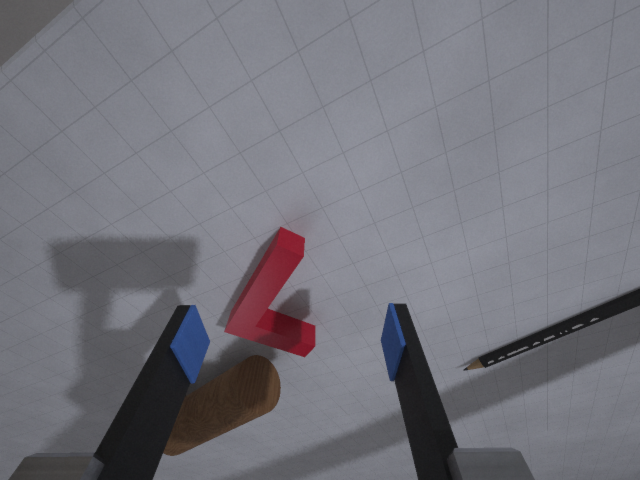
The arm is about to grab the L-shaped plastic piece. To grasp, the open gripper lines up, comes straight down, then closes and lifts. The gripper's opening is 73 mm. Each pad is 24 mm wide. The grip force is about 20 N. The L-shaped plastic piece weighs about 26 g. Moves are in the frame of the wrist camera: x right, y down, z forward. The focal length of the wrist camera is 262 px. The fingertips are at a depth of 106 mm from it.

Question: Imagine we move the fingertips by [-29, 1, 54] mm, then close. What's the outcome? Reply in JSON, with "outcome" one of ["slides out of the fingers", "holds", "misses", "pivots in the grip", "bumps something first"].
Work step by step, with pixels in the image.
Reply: Open fingertips: [195, 297] and [314, 296]
Their height above the table: 6 mm
Way in: clear.
The fingers overlap it by 10 mm from their tips.
Width at the pads: 30 mm
Once gripped, the pads press on it head-on.
Weight: about 26 g
Center of mass: [269, 305], 10 mm horizontally from the middle of where it's gripped
The pads can hold that.
Answer: {"outcome": "holds"}

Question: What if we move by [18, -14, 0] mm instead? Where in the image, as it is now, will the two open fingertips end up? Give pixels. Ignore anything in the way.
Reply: [247, 290] and [427, 288]

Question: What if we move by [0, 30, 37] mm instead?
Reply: [233, 357] and [367, 355]
